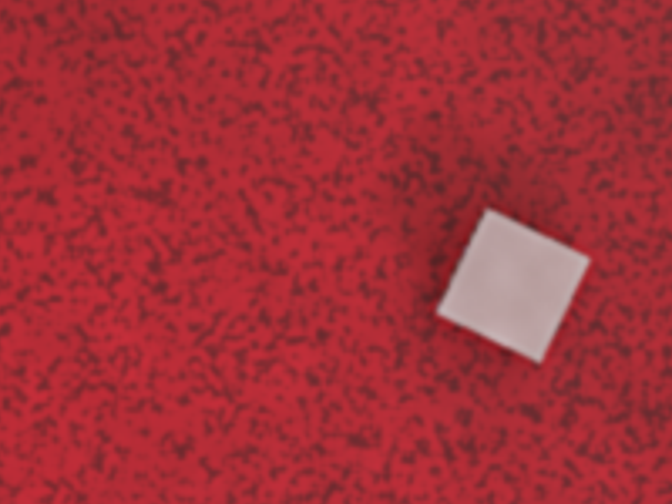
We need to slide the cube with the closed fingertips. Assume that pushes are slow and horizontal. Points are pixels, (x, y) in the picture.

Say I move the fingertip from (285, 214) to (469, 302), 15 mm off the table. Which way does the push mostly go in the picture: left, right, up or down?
right

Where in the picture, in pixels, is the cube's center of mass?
(509, 285)

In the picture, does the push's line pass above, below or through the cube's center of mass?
Below it

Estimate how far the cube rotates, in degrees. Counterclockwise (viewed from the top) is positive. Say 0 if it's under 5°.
36
